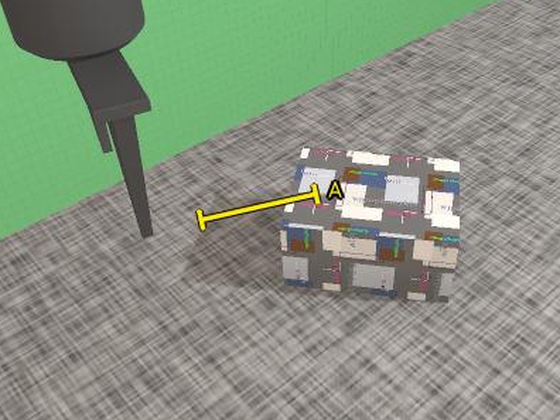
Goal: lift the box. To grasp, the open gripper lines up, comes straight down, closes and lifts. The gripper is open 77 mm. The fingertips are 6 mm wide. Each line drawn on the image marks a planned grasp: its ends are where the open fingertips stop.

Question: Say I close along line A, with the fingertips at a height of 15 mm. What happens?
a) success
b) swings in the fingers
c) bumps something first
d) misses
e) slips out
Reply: c
